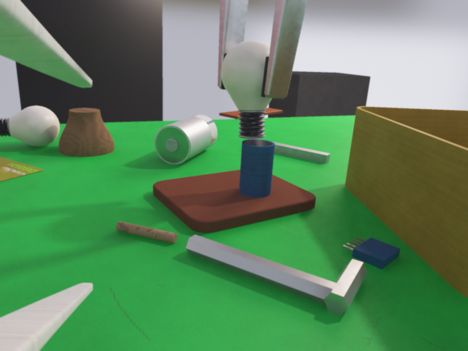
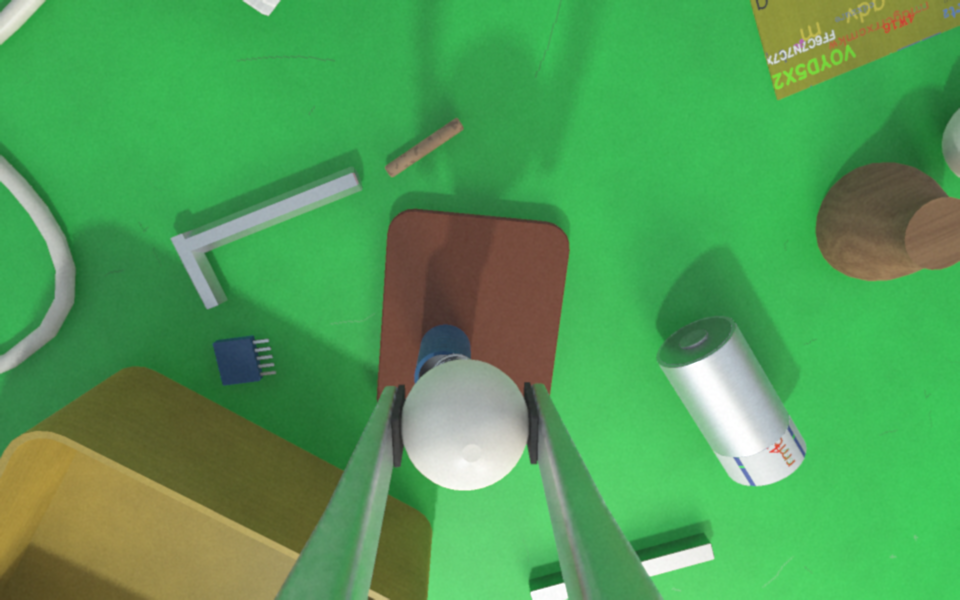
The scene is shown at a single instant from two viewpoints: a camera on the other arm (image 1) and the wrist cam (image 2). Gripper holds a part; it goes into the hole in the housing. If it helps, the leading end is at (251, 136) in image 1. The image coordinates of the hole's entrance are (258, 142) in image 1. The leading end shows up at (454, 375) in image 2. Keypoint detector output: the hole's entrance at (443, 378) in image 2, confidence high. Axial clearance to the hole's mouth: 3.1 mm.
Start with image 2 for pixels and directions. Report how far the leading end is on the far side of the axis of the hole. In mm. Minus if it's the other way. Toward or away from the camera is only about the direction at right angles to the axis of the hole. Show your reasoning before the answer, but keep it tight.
Image 2: leading end at (454, 375), hole at (443, 378)
Image 1: leading end at (251, 136), hole at (258, 142)
Let g be the gap along the axis, d the offset away from image 2's camera, and s the offset to the right in image 2
s ≈ 4.0 mm
In image 2 it looks -1.1 mm out along the axis: 0.37 g + 0.93 d - 0.02 s = -1.1
In image 1 it looks 3.4 mm out along the axis: 0.97 g + 0.14 d + 0.18 s = 3.4
Solving: g = 3.1 mm, d = -2.3 mm
Answer: -2.3

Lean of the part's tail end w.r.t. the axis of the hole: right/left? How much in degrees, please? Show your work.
Leading end at (454, 375)
50 mm back along its center line: (469, 441)
If it were straight, that would be at (452, 444)
The difference has a component of 16.3 px right
At about 3.74 px/mm, that's 16.3 / 3.74 = 4.4 mm
Its tail end leans asin(4.4 / 50) = 5° that way, so its leading end points left
Answer: 5° right

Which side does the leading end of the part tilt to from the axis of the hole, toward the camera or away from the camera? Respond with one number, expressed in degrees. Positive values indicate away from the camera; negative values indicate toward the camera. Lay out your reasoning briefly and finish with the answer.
If it were straight, the part would be seen about 21° from end-on
It's seen about 21° from end-on
Its tail end leans 21 - 21 = 0°
Answer: 0
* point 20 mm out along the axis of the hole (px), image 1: (260, 110)
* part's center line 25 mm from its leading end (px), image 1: (251, 95)
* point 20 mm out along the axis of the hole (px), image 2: (441, 401)
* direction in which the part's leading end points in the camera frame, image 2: [-0.11, -0.22, 0.97]
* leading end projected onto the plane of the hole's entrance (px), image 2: (454, 372)
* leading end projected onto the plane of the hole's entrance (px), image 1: (251, 141)
